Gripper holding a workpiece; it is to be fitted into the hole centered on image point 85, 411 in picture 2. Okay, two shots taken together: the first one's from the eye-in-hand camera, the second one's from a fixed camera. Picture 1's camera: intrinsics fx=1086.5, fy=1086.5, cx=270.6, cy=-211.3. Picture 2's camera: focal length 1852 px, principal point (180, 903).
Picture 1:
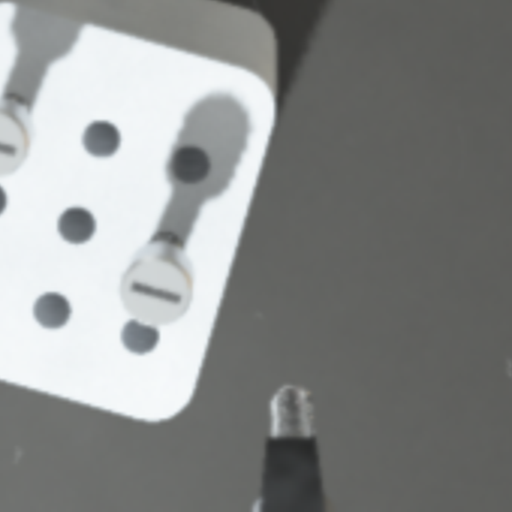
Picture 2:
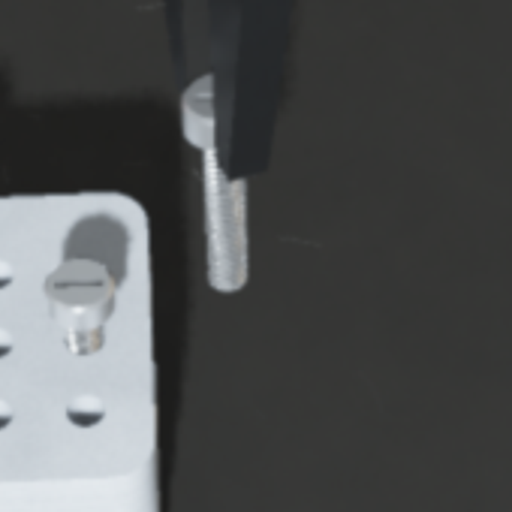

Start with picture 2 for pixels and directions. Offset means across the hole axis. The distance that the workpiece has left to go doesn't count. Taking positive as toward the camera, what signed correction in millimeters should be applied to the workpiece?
+8.0 mm
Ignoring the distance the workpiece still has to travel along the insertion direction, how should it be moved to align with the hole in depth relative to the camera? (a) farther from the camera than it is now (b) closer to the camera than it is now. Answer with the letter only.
b
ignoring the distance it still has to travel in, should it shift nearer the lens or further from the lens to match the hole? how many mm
nearer the lens, 8.0 mm
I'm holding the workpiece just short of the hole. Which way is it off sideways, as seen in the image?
Right.
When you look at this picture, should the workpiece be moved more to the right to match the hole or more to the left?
left
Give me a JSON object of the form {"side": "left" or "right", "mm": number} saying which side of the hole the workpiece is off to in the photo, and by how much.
{"side": "right", "mm": 23.8}
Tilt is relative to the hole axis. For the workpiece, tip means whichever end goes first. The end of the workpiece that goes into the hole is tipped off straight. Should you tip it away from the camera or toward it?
away
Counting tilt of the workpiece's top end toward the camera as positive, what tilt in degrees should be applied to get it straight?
4°
